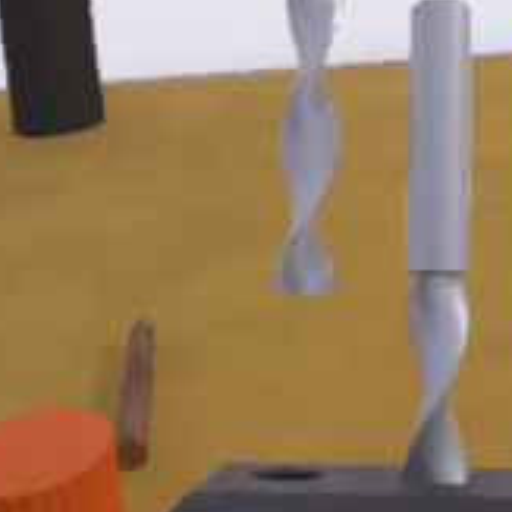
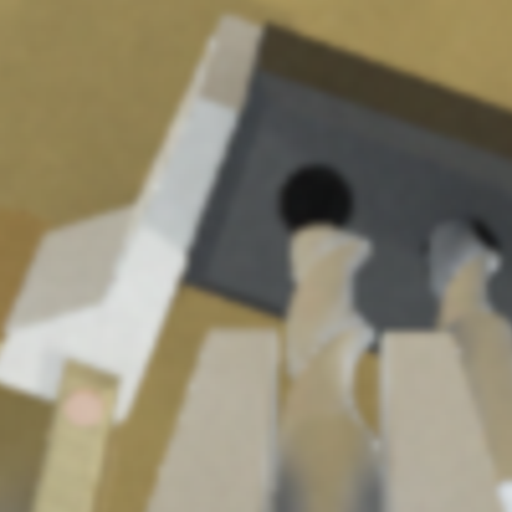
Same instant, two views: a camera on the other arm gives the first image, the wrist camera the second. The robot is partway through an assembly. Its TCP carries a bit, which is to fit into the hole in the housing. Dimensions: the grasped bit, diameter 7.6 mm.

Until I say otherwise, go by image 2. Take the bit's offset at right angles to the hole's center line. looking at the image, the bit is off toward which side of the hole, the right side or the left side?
the right side
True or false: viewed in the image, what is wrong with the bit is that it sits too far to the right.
True
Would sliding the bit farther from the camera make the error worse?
No
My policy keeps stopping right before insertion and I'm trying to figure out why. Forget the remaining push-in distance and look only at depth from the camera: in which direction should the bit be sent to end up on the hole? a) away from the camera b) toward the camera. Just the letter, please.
a
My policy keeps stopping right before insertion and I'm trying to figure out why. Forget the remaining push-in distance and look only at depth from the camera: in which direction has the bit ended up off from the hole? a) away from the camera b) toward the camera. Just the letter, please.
b
